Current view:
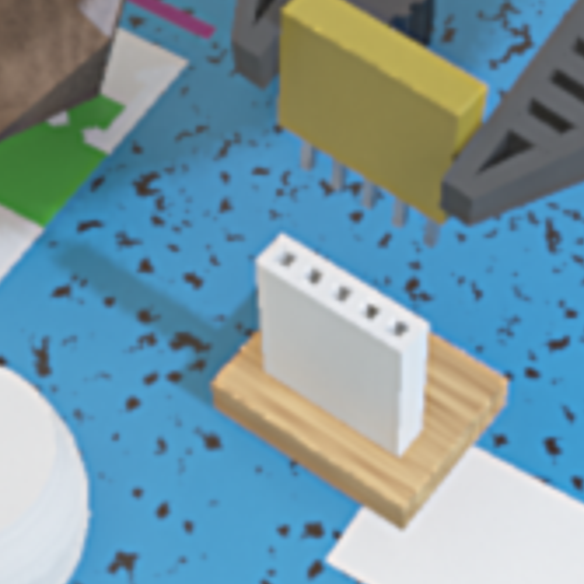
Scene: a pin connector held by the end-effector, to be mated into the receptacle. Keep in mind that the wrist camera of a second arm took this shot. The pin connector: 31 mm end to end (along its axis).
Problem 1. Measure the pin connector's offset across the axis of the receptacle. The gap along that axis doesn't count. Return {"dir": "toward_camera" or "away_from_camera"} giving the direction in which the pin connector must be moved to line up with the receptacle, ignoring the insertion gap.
{"dir": "away_from_camera"}

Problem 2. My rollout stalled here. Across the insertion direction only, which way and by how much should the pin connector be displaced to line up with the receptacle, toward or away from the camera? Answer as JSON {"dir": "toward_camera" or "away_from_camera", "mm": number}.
{"dir": "away_from_camera", "mm": 2.1}

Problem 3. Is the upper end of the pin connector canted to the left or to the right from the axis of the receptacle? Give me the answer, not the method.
Right

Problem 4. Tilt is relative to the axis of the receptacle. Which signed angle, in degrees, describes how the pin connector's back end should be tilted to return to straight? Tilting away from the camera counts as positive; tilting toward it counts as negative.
-2°

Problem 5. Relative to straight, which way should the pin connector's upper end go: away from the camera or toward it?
Its upper end should go toward the camera.

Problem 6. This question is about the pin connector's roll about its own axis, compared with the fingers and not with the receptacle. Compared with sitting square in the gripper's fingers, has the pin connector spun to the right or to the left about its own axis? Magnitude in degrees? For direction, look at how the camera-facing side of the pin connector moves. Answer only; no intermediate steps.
Left, 1°
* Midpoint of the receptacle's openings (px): [341, 292]
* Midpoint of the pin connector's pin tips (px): [369, 204]
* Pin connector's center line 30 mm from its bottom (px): [383, 51]
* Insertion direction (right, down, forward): [-0.01, 0.53, 0.85]
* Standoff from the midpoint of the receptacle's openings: 24.6 mm
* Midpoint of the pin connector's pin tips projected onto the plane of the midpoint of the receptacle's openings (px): [367, 304]
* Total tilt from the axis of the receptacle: 3°
